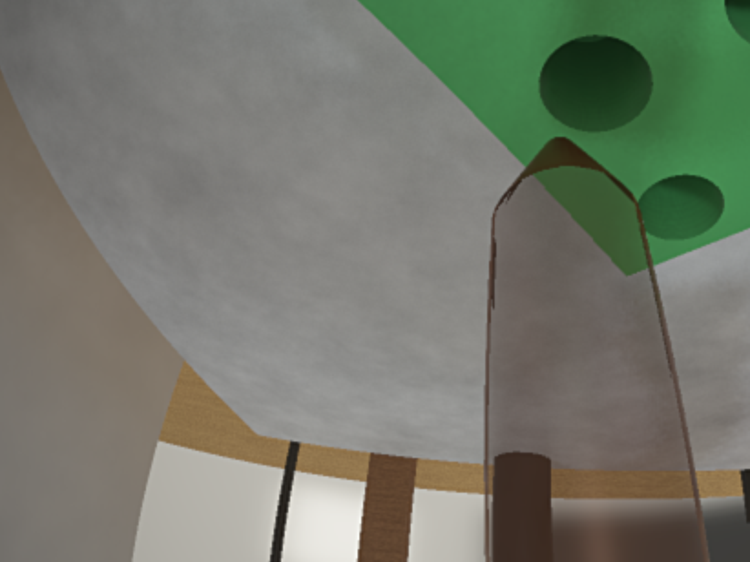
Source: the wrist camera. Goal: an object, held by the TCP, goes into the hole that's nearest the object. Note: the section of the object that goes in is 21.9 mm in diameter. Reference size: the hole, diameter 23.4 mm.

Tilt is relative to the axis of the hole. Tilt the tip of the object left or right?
Right
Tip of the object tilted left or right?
Left
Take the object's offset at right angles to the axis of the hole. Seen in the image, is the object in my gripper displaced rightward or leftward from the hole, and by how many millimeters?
Leftward, 7.4 mm
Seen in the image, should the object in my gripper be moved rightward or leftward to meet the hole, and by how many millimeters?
Rightward, 7.4 mm
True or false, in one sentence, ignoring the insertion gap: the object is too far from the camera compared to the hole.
True, it is too far from the camera.
